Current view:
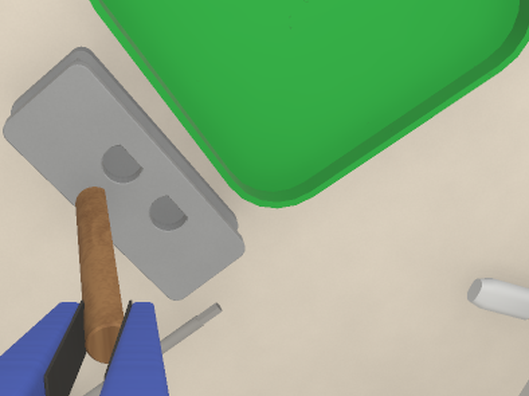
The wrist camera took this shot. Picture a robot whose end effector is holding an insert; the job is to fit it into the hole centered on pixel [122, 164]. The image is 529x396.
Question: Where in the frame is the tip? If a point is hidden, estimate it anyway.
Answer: (94, 203)
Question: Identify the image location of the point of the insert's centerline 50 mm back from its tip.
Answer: (104, 287)
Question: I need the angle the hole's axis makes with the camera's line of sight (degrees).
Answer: 22°
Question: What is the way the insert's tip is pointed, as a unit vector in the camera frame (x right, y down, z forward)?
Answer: [-0.21, -0.55, 0.81]
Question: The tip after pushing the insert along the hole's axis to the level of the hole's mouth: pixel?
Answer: (95, 196)
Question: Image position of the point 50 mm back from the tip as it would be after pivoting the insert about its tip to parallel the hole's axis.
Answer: (88, 281)
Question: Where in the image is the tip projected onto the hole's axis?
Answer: (122, 170)
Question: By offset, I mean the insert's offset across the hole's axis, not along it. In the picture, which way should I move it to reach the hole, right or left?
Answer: right
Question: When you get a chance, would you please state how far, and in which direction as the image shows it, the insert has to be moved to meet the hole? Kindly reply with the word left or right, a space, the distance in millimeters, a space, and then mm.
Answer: right 8.4 mm
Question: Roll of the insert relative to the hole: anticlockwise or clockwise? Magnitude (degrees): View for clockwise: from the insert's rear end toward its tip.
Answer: clockwise, 38°
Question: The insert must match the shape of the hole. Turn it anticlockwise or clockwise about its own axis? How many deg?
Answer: anticlockwise, 38°
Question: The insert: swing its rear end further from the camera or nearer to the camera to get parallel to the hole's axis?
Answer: nearer
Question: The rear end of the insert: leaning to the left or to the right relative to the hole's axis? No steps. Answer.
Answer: right
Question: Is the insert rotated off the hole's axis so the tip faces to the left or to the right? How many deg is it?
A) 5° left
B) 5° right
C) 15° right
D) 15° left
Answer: A
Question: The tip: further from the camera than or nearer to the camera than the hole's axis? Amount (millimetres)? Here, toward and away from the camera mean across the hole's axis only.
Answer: further, 12.0 mm
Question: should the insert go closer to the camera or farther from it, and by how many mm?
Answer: closer to the camera, 12.0 mm
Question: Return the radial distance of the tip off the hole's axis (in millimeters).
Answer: 14.6 mm
